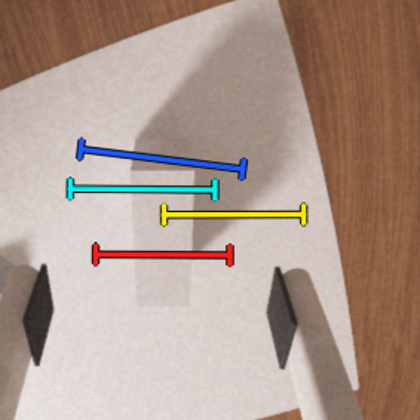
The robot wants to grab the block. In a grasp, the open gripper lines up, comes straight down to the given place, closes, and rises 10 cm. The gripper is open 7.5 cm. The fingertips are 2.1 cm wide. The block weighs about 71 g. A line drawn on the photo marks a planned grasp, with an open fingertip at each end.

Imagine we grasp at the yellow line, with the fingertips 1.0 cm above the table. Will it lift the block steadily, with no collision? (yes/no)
no
